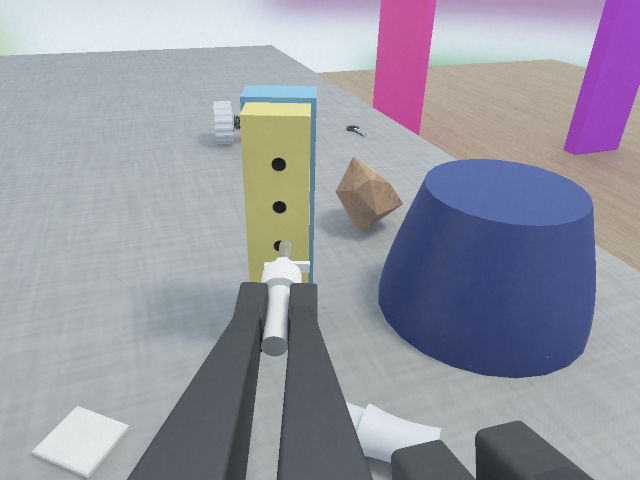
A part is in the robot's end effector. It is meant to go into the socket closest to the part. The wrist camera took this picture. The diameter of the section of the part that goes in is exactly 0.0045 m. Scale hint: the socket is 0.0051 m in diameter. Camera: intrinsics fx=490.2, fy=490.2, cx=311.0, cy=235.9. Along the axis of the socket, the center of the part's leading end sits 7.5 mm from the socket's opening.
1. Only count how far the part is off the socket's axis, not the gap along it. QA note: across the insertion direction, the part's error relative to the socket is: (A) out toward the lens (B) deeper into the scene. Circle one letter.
A
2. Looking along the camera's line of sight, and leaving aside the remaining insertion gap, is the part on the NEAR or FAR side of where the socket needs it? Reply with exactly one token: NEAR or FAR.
NEAR
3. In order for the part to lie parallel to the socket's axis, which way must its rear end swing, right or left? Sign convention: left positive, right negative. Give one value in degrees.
0
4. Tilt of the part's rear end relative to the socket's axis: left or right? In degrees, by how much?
0 deg
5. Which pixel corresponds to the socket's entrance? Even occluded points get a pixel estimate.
[280, 246]
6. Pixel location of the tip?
[285, 244]
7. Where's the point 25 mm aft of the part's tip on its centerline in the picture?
[281, 283]
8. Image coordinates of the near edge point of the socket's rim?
[280, 240]
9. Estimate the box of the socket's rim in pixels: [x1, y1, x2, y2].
[273, 240, 286, 251]
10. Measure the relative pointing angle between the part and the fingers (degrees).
0 deg
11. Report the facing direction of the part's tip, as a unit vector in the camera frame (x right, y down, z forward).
[0.01, -0.50, 0.87]
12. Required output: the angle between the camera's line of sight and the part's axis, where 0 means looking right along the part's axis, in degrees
31 deg
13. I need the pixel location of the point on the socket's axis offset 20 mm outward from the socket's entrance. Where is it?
[276, 274]
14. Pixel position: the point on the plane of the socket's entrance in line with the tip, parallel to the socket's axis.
[286, 235]
